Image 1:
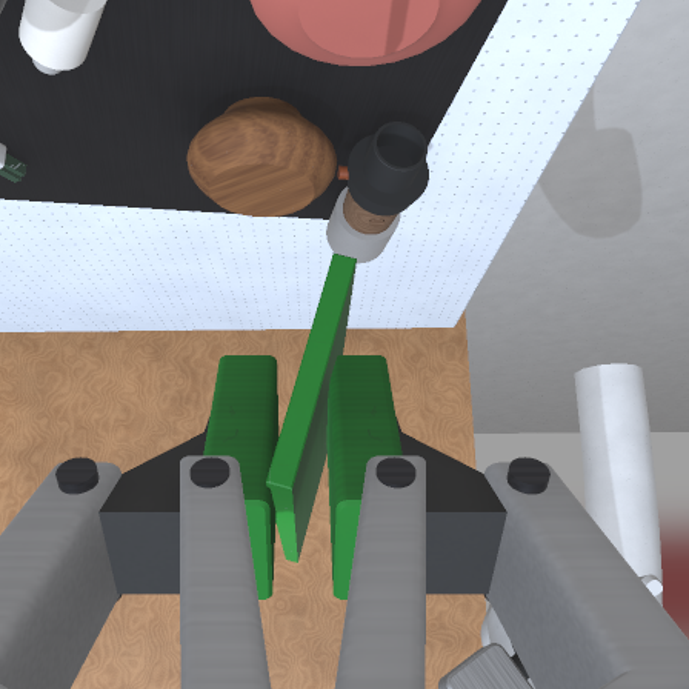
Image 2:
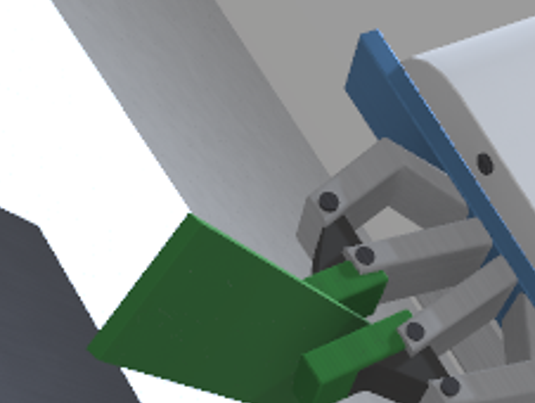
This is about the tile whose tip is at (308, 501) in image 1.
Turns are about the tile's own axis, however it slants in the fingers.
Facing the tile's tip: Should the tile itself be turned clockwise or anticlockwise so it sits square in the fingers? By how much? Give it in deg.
Clockwise, 15 deg
